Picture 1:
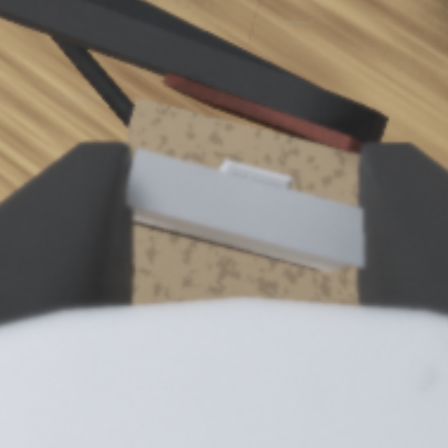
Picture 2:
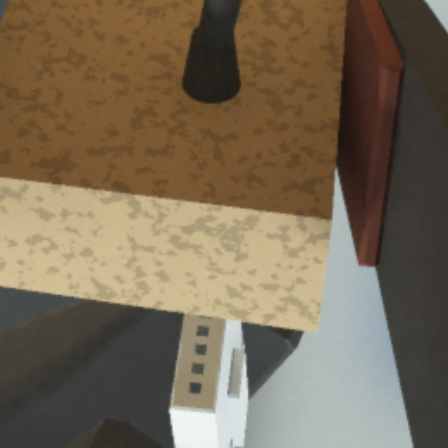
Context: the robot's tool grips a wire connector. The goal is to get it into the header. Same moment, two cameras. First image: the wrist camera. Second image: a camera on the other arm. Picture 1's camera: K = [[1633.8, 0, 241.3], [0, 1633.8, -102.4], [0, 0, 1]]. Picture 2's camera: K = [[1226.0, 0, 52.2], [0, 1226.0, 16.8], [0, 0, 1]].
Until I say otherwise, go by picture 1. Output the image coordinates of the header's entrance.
[232, 225]

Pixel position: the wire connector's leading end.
[233, 223]

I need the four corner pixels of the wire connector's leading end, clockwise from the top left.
[139, 174], [338, 227], [328, 272], [127, 218]

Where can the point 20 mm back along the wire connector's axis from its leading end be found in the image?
[248, 208]

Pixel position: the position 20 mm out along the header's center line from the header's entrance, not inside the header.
[236, 225]

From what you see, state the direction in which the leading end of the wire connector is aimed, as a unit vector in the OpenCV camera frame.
[-0.08, 0.26, 0.96]

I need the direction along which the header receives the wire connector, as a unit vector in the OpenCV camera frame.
[-0.02, 0.20, 0.98]

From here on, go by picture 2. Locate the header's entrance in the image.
[207, 194]

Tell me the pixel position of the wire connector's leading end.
[204, 322]

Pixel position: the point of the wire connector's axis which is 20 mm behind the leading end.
[214, 415]

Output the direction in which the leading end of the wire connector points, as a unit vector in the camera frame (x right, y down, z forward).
[-0.14, -0.75, -0.64]

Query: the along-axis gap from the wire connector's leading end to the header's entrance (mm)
21 mm

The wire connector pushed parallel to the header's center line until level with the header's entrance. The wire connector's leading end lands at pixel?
[208, 197]

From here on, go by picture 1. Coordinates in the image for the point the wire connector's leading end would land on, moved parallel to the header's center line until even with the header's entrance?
[230, 223]

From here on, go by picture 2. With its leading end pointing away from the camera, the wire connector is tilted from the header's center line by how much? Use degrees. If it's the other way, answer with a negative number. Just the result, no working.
-2

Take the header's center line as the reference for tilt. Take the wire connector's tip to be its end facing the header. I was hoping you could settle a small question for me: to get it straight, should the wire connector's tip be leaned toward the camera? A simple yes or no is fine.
No

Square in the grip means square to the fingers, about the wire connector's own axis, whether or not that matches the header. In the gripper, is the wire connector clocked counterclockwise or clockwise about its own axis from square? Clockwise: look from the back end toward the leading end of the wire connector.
clockwise

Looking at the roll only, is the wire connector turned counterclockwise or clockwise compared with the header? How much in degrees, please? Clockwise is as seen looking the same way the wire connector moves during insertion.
clockwise, 1 degree

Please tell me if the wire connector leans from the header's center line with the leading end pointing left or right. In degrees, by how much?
left, 5 degrees

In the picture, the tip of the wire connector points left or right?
left

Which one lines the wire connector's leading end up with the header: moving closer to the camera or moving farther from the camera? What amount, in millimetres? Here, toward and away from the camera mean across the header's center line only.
0 mm
